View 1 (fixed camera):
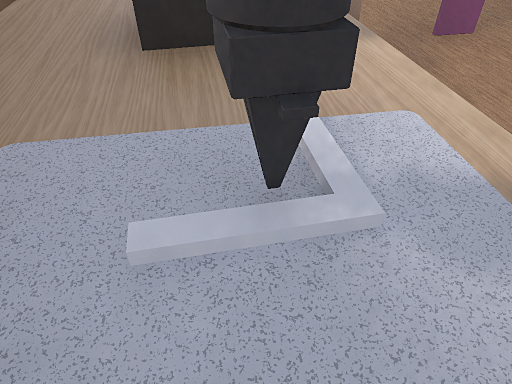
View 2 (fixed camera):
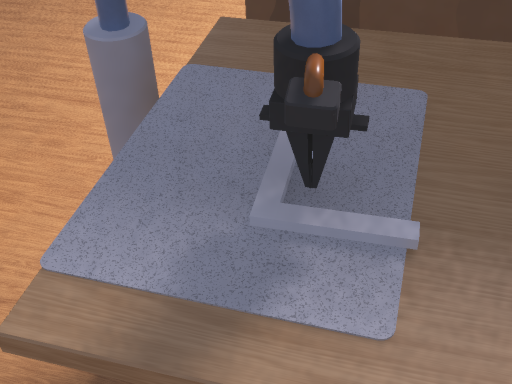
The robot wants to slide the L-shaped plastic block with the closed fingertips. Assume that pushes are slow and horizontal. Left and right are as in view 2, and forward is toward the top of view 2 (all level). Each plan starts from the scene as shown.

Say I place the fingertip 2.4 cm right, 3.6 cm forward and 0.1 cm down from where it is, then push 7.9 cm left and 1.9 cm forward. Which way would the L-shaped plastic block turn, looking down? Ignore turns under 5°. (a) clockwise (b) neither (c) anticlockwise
c

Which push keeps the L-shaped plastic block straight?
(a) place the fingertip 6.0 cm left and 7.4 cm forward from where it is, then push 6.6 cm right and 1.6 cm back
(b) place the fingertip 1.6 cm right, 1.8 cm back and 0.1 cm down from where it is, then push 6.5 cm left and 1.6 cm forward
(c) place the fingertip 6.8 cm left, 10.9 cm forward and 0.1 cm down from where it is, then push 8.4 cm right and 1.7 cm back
(b)

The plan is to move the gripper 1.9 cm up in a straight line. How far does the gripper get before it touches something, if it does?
All the way

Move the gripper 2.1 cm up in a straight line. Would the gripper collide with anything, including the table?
No.

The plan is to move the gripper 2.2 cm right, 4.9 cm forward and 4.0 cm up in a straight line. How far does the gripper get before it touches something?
All the way

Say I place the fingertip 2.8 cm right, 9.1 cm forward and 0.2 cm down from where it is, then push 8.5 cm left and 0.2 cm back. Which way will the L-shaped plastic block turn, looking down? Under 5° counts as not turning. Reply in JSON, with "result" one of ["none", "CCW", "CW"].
{"result": "CCW"}

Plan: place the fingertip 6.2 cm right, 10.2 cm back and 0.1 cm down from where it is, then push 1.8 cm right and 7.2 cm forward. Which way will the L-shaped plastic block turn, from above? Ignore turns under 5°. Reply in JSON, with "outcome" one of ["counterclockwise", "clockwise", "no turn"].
{"outcome": "counterclockwise"}

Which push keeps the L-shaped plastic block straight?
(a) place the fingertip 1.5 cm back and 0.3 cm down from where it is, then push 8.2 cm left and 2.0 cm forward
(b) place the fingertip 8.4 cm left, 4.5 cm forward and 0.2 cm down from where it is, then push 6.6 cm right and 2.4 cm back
(a)

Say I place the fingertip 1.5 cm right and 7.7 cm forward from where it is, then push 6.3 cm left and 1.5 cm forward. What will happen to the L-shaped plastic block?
It slides, and turns counterclockwise by about 20° (seen from above).

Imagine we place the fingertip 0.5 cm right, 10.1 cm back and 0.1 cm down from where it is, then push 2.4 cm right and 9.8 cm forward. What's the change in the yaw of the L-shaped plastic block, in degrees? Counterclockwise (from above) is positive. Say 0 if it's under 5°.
23

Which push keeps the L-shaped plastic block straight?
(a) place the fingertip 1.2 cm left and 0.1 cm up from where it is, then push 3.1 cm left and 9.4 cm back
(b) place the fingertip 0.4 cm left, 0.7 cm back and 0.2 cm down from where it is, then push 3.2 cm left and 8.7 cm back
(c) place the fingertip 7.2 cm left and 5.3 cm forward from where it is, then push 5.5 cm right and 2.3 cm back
(b)
